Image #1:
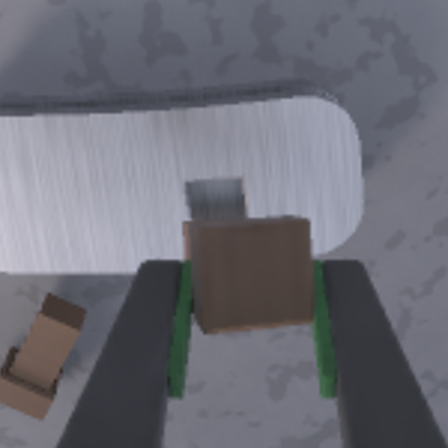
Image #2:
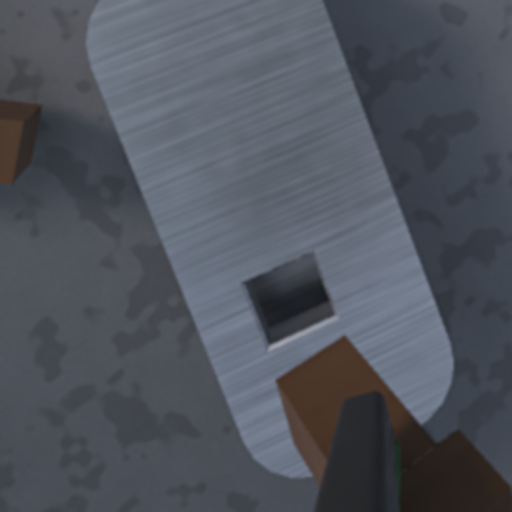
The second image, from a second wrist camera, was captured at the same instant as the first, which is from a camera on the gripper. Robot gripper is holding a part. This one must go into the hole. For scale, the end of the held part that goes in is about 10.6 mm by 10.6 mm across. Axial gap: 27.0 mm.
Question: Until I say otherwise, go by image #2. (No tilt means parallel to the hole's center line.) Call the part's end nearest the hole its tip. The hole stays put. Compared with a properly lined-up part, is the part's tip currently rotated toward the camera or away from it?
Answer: The tip is rotated 6° toward the camera.

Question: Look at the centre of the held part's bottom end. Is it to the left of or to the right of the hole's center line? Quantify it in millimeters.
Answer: right, 3.0 mm

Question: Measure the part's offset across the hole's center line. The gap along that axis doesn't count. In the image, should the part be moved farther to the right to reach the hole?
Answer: No

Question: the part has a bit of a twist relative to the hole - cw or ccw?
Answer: cw

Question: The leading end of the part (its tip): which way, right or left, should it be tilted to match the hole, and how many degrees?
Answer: Right, 21°

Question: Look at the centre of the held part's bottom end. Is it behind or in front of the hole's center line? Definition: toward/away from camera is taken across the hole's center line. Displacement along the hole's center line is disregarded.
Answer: in front

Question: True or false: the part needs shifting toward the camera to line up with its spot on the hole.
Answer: False

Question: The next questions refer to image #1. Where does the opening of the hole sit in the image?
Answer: (217, 205)

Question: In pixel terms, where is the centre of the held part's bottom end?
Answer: (214, 248)

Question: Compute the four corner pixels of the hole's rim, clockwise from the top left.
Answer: (185, 182), (243, 177), (248, 227), (192, 232)

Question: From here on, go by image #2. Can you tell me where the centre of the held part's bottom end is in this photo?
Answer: (319, 388)

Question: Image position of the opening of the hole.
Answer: (290, 301)

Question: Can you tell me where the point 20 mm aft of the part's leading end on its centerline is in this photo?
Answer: (397, 497)

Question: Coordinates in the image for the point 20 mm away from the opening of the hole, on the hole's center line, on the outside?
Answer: (296, 374)

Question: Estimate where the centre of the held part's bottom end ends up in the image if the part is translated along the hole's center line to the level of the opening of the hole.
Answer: (307, 287)

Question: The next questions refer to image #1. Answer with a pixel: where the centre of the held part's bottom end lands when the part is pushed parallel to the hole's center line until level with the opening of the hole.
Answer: (210, 192)

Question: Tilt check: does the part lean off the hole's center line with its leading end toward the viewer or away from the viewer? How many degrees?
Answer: away, 19°

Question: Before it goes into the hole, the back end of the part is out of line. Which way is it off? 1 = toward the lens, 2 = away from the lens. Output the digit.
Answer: 1
